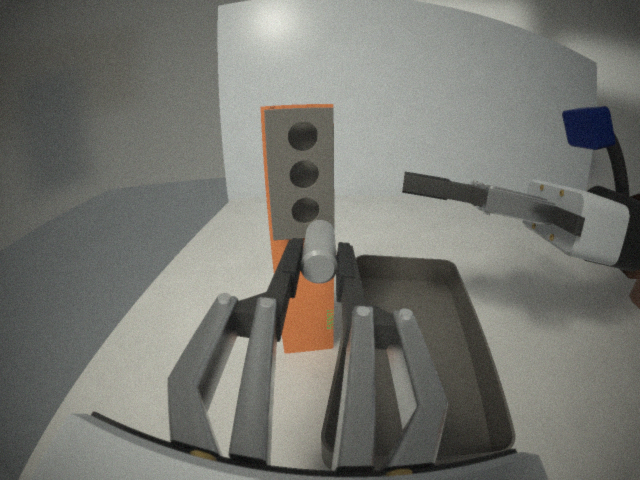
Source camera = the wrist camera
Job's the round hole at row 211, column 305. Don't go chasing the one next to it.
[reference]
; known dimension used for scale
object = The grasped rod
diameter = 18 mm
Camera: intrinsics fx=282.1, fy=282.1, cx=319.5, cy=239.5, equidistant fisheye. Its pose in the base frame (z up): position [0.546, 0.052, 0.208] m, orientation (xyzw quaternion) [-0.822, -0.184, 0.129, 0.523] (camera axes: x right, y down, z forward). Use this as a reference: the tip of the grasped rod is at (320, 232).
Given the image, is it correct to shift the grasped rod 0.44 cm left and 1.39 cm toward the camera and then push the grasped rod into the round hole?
Not yet. Swing the grasped rod's rear end 8 degrees right and 6 degrees away from the camera, pivoting on its tip. Then make that move, and guide it straight in.

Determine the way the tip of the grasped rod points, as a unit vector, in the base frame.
[-0.42, 0.90, -0.06]

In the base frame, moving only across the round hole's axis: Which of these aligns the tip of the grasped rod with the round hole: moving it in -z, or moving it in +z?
+z

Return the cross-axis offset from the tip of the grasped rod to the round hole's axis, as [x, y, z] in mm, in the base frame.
[-6.7, -4.6, 12.1]
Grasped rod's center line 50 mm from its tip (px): (318, 268)
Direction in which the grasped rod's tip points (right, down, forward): [0.02, -0.36, 0.93]
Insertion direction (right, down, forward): [-0.15, -0.41, 0.90]
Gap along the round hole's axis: 0.80 cm
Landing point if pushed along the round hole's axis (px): (318, 227)
